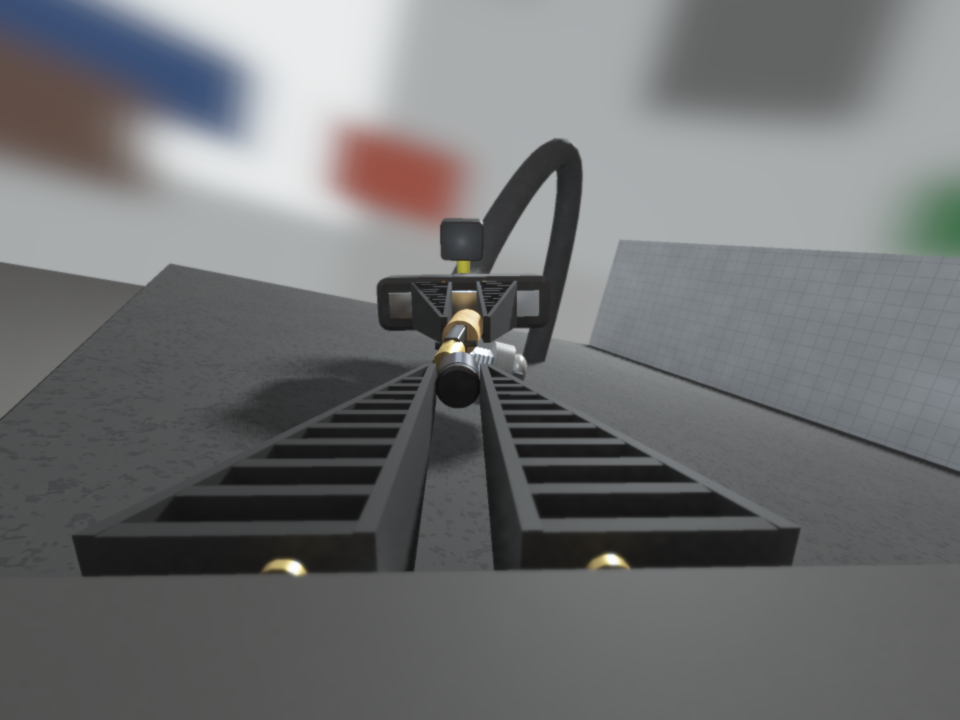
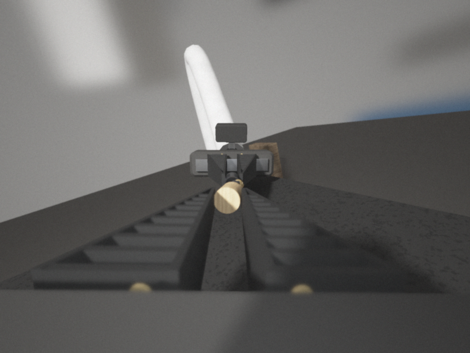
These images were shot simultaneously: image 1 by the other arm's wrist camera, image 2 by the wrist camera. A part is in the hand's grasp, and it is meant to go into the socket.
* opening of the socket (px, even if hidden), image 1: (458, 370)
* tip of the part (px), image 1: (445, 364)
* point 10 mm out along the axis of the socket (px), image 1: (458, 364)
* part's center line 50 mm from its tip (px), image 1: (462, 334)
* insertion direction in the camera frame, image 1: [0.04, 0.25, -0.97]
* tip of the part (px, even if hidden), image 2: (238, 185)
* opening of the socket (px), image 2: (232, 183)
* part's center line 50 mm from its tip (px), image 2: (230, 195)
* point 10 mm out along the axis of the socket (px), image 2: (232, 185)
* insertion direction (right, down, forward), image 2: [-0.02, -0.20, 0.98]
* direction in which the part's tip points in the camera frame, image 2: [0.14, -0.13, 0.98]
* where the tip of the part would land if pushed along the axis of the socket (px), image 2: (237, 183)
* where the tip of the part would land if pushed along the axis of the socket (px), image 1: (444, 369)

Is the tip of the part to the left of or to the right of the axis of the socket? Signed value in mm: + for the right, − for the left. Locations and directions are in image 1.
-6.0

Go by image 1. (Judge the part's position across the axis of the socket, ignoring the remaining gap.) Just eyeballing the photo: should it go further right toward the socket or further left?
It should go further right.

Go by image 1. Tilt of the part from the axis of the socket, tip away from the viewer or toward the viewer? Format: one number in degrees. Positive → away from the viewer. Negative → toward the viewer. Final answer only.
5

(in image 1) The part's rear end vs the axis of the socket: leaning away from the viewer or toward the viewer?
toward

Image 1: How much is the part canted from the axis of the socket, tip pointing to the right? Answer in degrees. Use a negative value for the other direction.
-8

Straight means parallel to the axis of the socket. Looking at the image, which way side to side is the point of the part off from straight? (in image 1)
Left

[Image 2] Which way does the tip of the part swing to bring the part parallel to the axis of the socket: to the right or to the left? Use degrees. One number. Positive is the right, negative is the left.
-9

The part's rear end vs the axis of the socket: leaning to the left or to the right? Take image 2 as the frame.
left
